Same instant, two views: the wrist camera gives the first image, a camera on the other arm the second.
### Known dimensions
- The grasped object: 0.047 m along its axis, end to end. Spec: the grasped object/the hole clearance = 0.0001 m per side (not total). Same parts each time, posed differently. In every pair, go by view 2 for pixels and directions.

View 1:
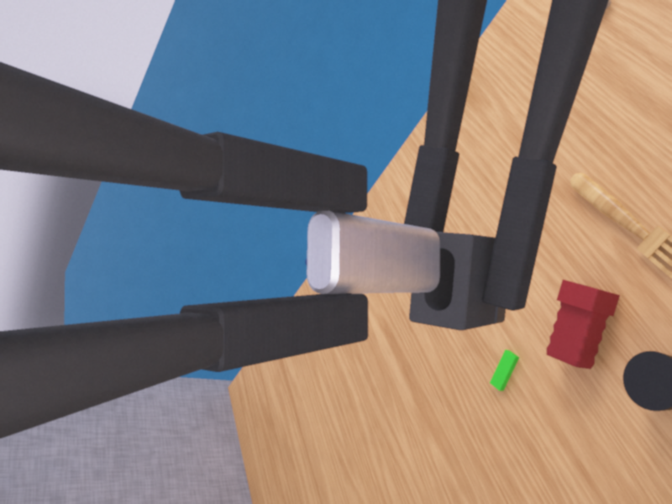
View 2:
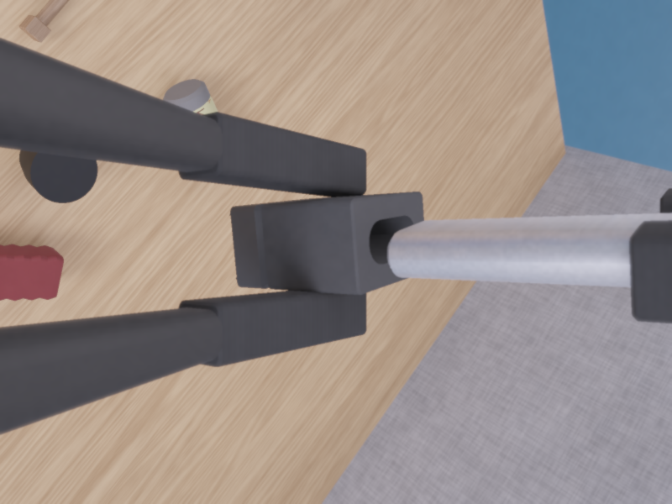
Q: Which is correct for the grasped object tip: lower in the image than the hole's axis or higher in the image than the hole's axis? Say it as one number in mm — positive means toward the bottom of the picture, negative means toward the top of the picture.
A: 1.6
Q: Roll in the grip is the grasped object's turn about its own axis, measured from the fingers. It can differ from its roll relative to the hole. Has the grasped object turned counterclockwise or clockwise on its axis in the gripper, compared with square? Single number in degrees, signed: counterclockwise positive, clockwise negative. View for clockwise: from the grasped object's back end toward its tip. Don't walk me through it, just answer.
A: 0
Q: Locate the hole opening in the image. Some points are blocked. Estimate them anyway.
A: [393, 239]

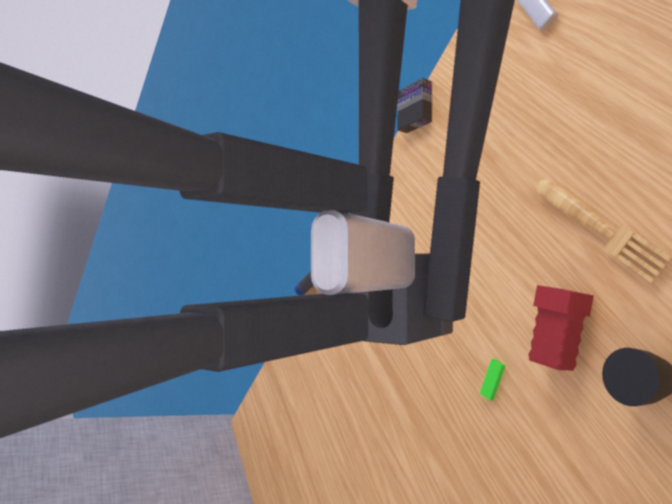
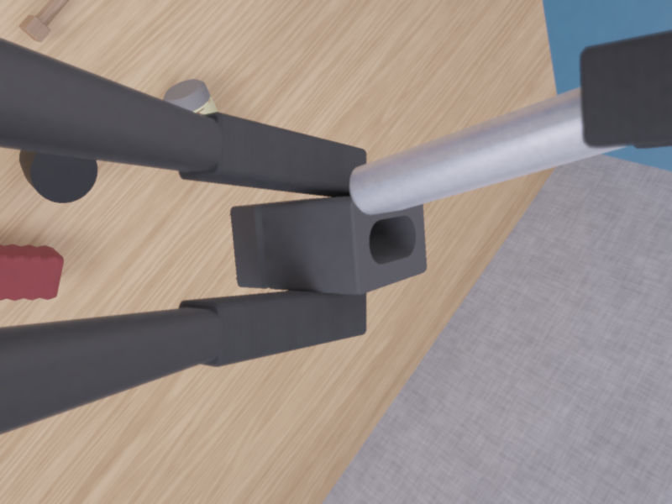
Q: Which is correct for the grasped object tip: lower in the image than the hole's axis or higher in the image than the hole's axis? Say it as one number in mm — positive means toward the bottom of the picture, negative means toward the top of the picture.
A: -8.8
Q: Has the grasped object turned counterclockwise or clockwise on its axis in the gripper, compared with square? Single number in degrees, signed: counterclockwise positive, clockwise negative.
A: 0
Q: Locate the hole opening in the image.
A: [393, 239]

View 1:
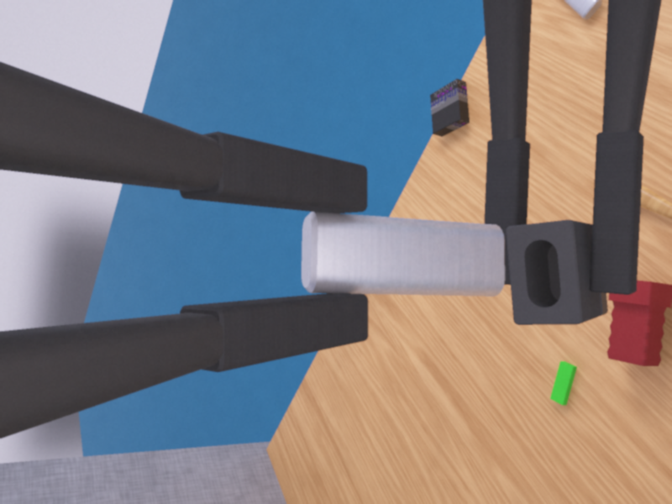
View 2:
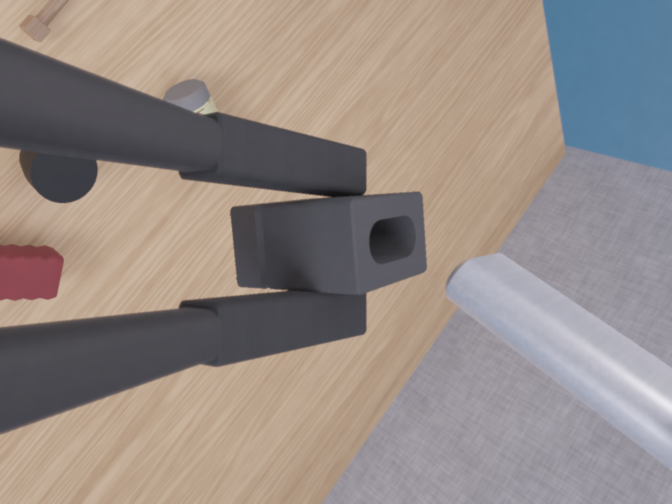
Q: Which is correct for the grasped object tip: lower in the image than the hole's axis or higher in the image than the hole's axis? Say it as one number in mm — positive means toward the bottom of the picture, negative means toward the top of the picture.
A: 5.7
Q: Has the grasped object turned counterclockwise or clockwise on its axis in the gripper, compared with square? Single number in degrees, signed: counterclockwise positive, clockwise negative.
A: 3
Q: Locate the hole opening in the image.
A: [393, 239]

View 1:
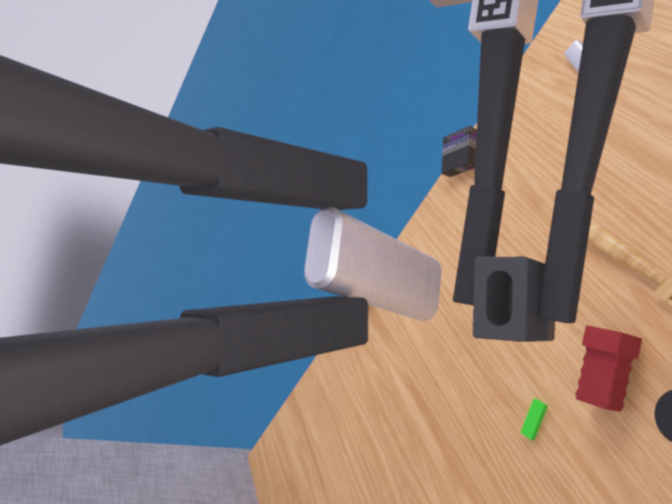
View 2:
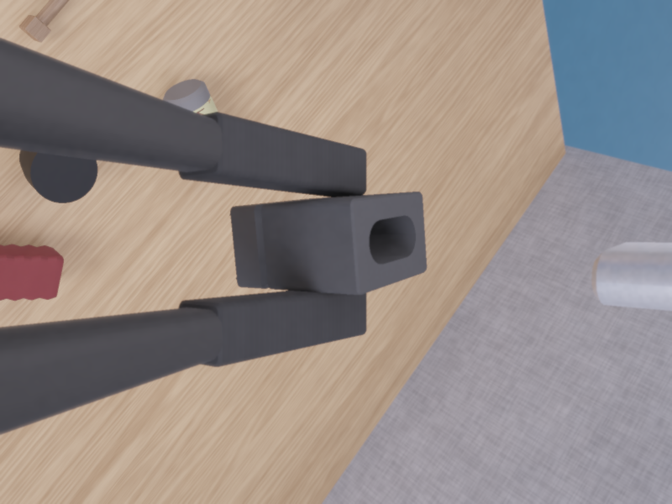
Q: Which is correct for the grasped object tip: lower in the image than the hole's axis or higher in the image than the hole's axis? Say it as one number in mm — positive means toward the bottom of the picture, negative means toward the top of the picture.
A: 5.2
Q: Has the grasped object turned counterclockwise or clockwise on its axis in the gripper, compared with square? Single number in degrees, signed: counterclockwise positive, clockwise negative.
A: 0
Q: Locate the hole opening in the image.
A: [393, 239]
